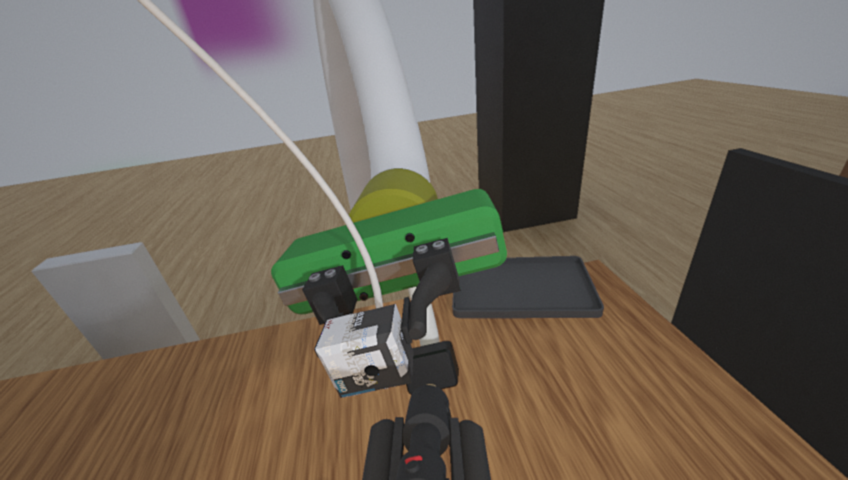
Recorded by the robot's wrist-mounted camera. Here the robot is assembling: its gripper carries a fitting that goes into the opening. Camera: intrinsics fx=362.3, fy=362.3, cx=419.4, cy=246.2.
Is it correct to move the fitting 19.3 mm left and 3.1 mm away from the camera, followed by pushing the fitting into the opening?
No. Tilt the fitting's back end 5° right and 21° away from the camera, pivoting on its tip. Then make that move, and push it straight in.
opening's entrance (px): [371, 370]
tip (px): [430, 391]
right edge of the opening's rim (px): [379, 371]
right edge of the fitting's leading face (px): [438, 392]
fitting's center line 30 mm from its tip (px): [424, 451]
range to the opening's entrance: 12.9 cm
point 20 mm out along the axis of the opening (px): [361, 421]
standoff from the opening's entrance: 9.8 mm
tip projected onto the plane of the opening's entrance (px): [430, 368]
